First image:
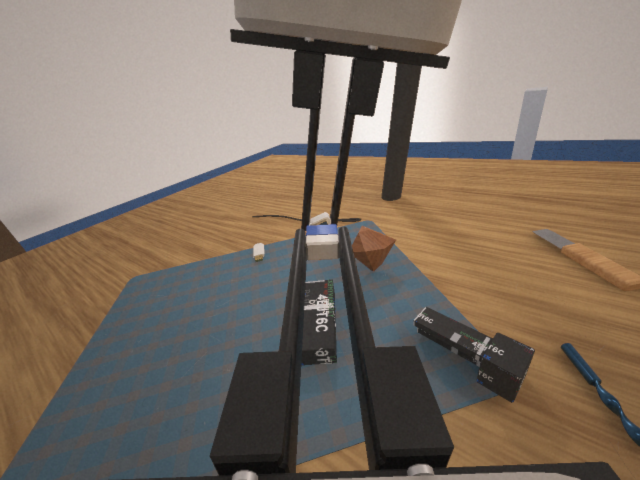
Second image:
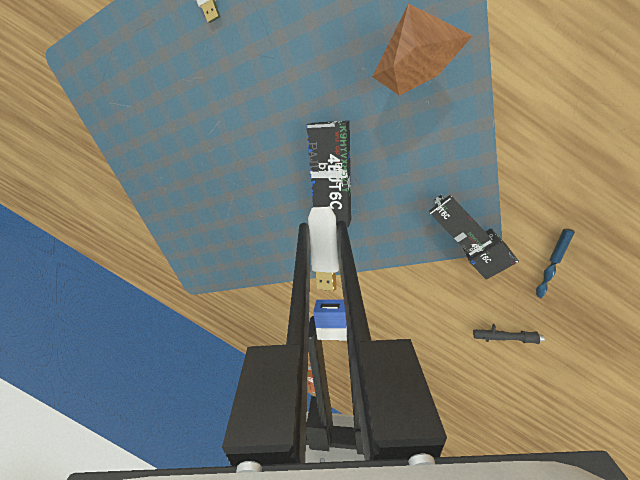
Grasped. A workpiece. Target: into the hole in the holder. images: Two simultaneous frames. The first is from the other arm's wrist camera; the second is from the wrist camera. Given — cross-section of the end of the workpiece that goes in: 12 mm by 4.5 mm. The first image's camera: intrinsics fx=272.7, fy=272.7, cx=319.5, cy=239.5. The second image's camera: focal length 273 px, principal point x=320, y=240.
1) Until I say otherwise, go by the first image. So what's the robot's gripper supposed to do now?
Tilt the workpiece's rear end 18° to the near side, pivoting on its tip. Twist it 22° counterclockwise, as seen from its rear end. Move the workpiece 1.1 mm right and 1.0 mm to the near side. Then push it straight in.
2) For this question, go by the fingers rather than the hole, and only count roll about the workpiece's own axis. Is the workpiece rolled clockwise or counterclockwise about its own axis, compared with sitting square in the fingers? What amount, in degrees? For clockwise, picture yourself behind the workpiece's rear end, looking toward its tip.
31° clockwise
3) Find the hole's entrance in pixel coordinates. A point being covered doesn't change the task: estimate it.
x=321, y=233
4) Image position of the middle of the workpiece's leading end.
x=320, y=226
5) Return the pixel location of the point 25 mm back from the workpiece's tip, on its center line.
x=319, y=222
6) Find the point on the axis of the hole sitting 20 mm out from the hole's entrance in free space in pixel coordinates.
x=321, y=220
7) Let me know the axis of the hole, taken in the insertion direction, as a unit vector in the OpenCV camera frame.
[0.01, 0.48, -0.88]
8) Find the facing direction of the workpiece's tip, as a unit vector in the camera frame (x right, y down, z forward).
[0.02, 0.20, -0.98]
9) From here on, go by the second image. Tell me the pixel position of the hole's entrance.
x=330, y=305
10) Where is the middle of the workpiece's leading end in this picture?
x=326, y=289
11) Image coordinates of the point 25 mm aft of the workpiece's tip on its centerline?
x=324, y=250
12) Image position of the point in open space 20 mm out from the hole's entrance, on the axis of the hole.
x=327, y=279
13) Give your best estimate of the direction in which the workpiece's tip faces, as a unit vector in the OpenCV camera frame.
[0.07, 0.99, 0.13]
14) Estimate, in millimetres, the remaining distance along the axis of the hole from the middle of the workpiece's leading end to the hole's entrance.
12.0 mm
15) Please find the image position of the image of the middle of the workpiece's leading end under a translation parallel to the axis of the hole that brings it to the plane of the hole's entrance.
x=328, y=304
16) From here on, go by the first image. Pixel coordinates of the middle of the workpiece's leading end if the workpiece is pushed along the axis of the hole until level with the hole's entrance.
x=320, y=234
